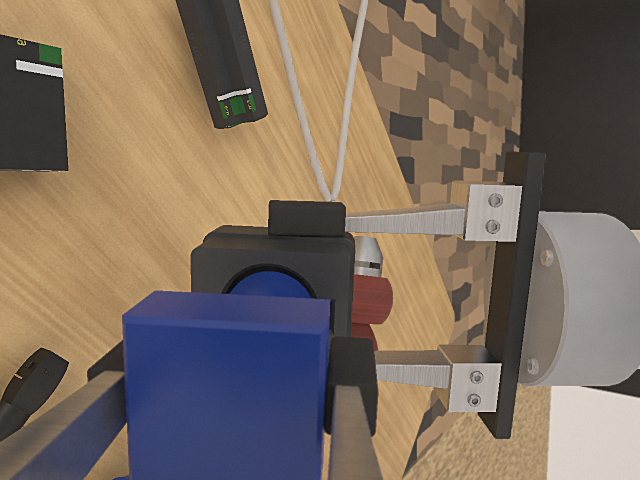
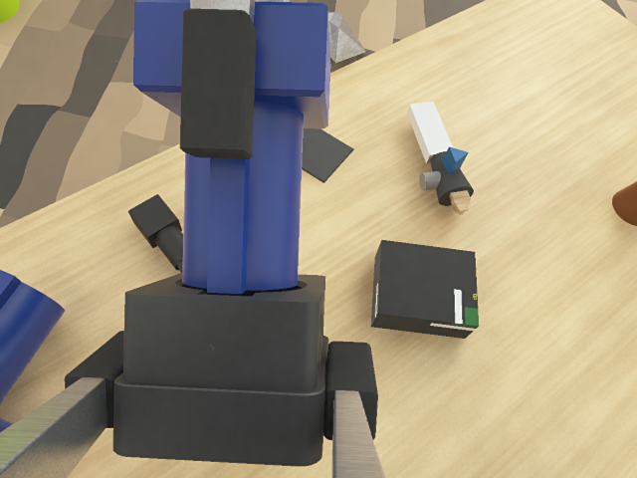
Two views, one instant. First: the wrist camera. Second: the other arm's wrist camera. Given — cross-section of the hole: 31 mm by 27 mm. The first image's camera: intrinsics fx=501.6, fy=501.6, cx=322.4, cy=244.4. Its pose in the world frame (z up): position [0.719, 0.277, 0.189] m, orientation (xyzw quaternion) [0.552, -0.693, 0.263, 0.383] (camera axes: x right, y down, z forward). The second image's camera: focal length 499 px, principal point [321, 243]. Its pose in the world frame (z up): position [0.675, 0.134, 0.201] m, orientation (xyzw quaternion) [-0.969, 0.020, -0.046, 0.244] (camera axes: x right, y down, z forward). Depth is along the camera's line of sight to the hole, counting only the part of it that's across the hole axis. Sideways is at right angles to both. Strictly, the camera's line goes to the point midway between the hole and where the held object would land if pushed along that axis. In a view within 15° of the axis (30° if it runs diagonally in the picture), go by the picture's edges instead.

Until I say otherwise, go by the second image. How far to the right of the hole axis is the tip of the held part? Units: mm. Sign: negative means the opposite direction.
-0.4
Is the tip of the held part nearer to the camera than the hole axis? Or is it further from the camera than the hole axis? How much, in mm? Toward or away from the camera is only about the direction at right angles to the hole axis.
nearer, 0.4 mm
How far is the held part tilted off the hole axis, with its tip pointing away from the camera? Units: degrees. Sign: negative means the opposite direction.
0
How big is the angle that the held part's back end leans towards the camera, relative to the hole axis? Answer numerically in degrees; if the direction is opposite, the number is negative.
0
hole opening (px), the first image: [268, 313]
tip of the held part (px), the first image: [270, 314]
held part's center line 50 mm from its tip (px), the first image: [227, 406]
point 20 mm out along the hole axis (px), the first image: [255, 340]
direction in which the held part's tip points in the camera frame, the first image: [0.05, -0.20, 0.98]
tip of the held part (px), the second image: [241, 281]
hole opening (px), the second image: [242, 282]
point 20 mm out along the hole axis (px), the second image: [245, 192]
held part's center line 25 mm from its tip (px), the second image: [244, 168]
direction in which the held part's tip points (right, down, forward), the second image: [-0.04, 1.00, 0.05]
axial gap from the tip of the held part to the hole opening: 0.2 mm
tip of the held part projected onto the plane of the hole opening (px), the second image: [241, 283]
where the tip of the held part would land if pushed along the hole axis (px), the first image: [270, 314]
